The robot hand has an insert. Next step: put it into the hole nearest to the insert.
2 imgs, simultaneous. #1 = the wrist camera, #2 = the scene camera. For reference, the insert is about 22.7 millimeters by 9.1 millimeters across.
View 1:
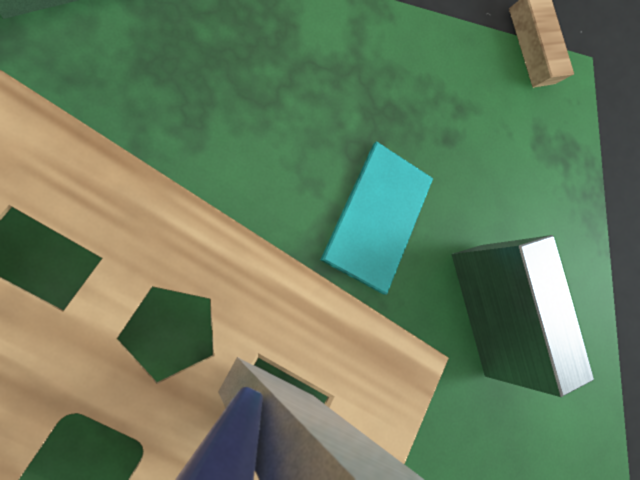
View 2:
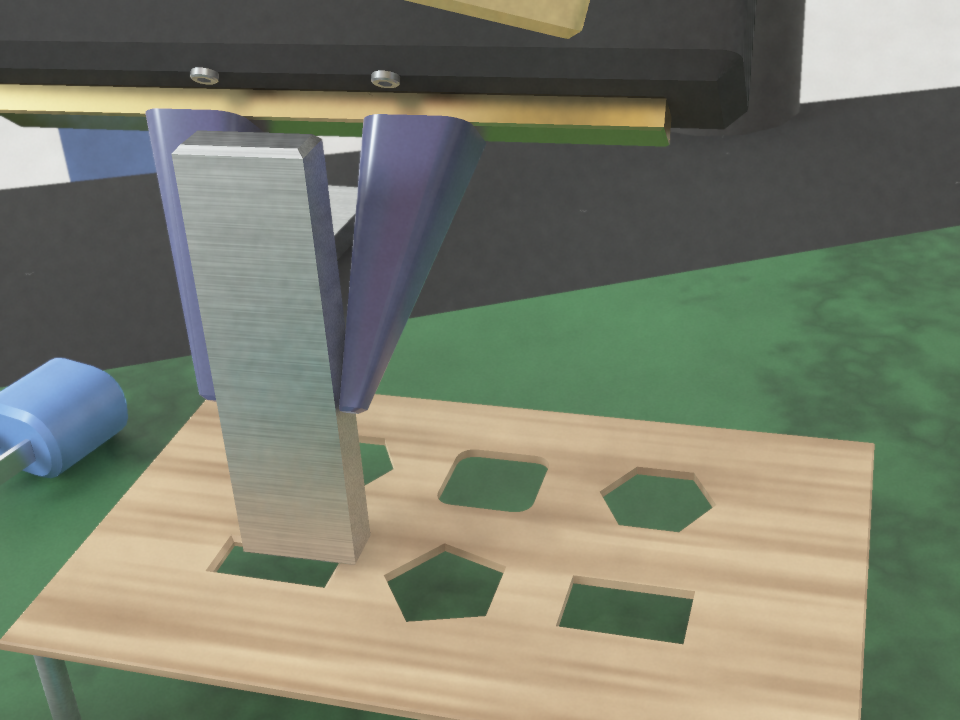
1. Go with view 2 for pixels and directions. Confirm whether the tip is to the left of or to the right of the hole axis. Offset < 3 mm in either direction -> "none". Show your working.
Tip at [308, 548], hole at [277, 560]
Gap along the axis ≈ 2.9 mm
Pushed straight in, it lands at [310, 560]
Its miss has a component of 32.4 px right
Scale that way ≈ 5.22 px/mm
Offset = 32.4 / 5.22 = 6.2 mm
Answer: right

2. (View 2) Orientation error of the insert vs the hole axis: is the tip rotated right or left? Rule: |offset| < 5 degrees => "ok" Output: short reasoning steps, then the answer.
Tip at [308, 548]
50 mm back along its center line: [273, 319]
If it were straight, that would be at [271, 320]
The difference has a component of 1.9 px right
At about 5.8 px/mm, that's 1.9 / 5.8 = 0.3 mm
Its tail end leans asin(0.3 / 50) = 0° that way
Answer: ok

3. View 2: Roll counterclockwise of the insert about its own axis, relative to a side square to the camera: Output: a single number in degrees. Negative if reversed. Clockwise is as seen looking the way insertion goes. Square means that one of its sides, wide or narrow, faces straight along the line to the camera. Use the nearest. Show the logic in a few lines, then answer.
Across its tip, its midline runs from [259, 542] to [357, 553]
Square to the camera, that would run from [255, 557] to [360, 539]
So it's rolled about 26° clockwise
Answer: -26

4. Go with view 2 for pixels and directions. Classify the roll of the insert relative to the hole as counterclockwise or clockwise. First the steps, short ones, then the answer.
Across its tip, its midline runs from [259, 542] to [357, 553]
Matched to the hole, that would run from [260, 541] to [357, 554]
So it's rolled about 2° counterclockwise
Answer: counterclockwise

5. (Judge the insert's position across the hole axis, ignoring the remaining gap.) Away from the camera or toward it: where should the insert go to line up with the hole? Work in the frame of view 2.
Away from it
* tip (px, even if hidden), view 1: [266, 392]
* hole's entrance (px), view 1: [286, 395]
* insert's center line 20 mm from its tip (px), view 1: [287, 415]
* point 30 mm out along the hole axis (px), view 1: [328, 432]
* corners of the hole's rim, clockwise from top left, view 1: [258, 357], [330, 398], [313, 432], [238, 393]
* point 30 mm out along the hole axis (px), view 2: [254, 431]
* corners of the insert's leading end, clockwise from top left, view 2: [265, 532], [363, 543], [352, 564], [252, 553]
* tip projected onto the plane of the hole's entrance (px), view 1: [263, 390]

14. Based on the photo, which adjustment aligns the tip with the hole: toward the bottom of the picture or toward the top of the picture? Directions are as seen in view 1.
down
